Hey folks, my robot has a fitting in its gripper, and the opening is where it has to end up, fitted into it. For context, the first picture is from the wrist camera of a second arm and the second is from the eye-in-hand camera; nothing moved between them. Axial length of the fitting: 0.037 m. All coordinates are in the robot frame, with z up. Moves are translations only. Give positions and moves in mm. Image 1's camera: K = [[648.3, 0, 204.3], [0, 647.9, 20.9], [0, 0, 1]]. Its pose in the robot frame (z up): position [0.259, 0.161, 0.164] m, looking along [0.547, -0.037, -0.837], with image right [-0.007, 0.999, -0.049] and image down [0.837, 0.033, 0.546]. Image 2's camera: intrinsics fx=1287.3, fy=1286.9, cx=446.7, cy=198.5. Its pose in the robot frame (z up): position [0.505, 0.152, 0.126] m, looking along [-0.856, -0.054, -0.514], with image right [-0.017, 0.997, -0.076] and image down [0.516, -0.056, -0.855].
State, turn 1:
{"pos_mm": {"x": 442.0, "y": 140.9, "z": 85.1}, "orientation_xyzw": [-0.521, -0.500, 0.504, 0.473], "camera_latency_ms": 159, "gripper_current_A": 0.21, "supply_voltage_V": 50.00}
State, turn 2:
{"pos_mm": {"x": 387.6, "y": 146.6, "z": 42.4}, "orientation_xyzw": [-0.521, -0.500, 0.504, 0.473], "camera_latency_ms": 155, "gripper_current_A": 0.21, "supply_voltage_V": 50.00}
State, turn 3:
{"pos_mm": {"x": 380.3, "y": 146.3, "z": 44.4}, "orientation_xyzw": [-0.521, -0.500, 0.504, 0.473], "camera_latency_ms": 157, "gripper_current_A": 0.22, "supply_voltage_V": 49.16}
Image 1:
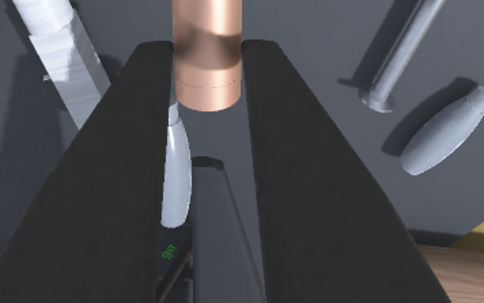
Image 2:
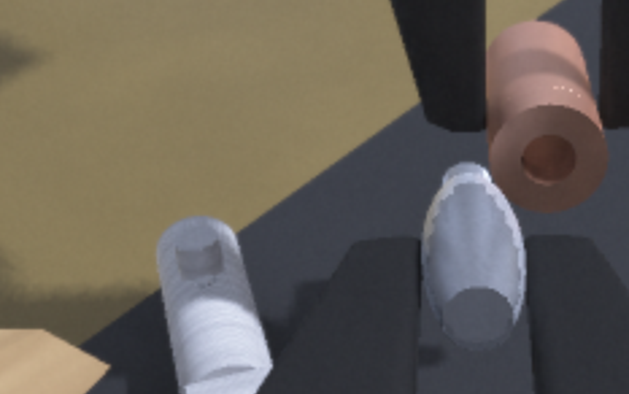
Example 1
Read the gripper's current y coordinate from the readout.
146.3 mm

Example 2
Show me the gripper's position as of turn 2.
{"x": 387.6, "y": 146.6, "z": 42.4}
